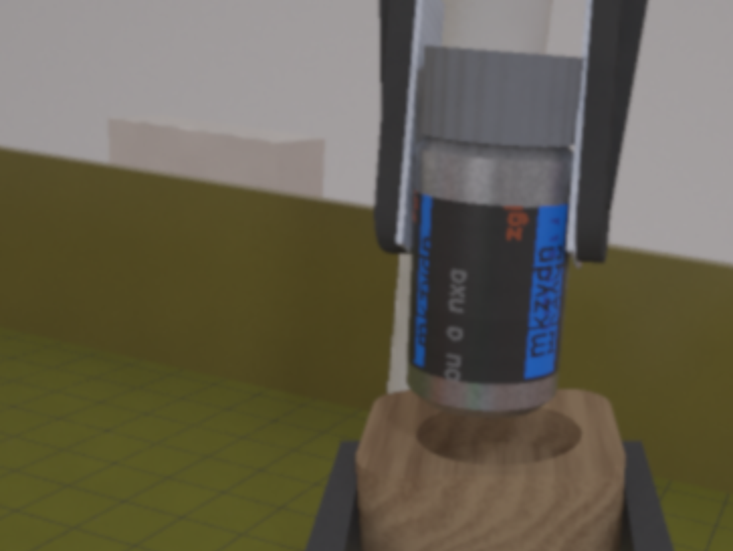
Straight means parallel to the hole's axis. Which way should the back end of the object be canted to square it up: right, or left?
It should be canted left.
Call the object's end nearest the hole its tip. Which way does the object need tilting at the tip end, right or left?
Right
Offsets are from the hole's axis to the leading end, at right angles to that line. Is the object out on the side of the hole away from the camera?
No
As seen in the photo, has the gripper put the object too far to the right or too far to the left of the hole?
It has put it too far to the left.
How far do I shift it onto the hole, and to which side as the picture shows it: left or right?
3.0 mm to the right
